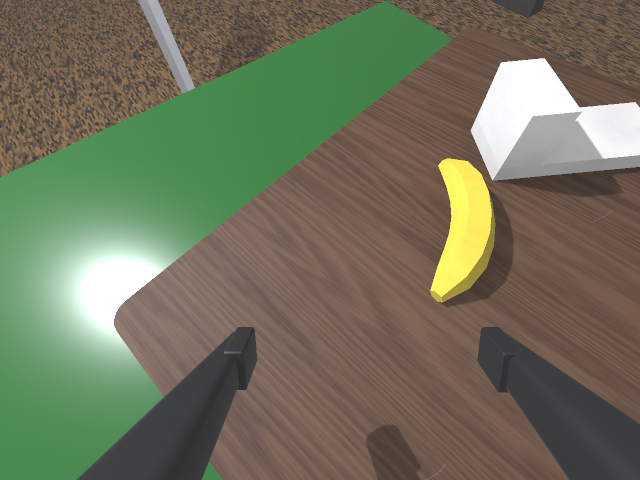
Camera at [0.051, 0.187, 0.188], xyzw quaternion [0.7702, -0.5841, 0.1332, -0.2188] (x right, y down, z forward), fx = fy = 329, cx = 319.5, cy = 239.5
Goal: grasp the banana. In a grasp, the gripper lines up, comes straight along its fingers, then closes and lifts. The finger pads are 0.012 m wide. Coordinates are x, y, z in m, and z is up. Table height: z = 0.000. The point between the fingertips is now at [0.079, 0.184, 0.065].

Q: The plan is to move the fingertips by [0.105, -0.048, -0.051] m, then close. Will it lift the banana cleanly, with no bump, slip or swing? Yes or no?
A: Yes
